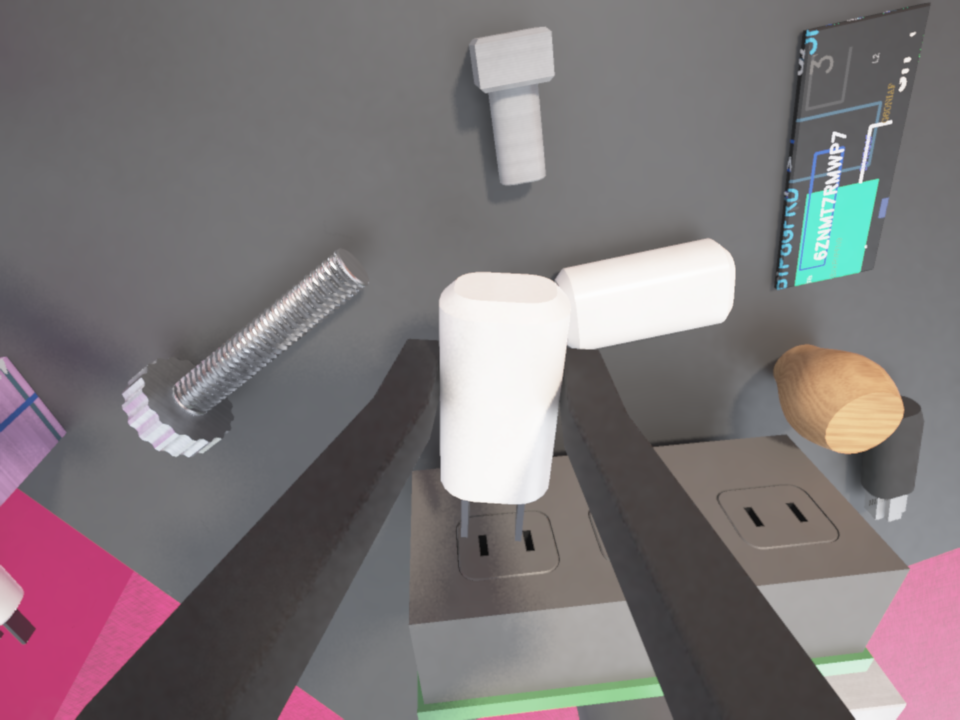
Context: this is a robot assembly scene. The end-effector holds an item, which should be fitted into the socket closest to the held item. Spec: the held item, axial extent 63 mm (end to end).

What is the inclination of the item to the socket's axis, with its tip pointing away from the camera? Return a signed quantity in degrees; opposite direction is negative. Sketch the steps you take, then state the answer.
Tip at (491,529)
50 mm back along its center line: (502,349)
If it were straight, that would be at (482,352)
The difference has a component of 2.3 px farther from the camera
At about 2.63 px/mm, that's 2.3 / 2.63 = 0.9 mm
Its back end leans asin(0.9 / 50) = 1° that way, so its tip points closer to the camera
Answer: -1

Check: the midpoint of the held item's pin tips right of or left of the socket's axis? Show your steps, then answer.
Tip at (491,529), socket at (506,542)
Gap along the axis ≈ 19.5 mm
Pushed straight in, it lands at (494,581)
Its miss has a component of 13.3 px left
Scale that way ≈ 3.7 px/mm
Offset = 13.3 / 3.7 = 3.6 mm
Answer: Left

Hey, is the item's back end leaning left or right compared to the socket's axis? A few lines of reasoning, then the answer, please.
Tip at (491,529)
50 mm back along its center line: (502,349)
If it were straight, that would be at (482,352)
The difference has a component of 20.1 px right
At about 5.17 px/mm, that's 20.1 / 5.17 = 3.9 mm
Its back end leans asin(3.9 / 50) = 4° that way, so its tip points left
Answer: Right

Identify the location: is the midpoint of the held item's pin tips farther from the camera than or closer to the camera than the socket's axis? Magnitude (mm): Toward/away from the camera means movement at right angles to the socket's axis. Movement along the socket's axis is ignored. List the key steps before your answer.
Tip at (491,529), socket at (506,542)
Gap along the axis ≈ 19.5 mm
Pushed straight in, it lands at (494,581)
Its miss has a component of 37.9 px closer to the camera
Scale that way ≈ 3.13 px/mm
Offset = 37.9 / 3.13 = 12.1 mm
Answer: Closer, 12.1 mm

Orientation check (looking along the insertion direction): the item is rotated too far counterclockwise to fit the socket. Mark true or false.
False

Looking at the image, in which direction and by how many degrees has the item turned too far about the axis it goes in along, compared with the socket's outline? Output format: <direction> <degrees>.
clockwise 9
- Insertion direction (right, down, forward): [0.05, 0.85, 0.52]
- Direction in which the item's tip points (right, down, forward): [-0.03, 0.86, 0.50]
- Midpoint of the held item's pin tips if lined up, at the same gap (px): (504,492)
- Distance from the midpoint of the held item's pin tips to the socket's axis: 12.6 mm
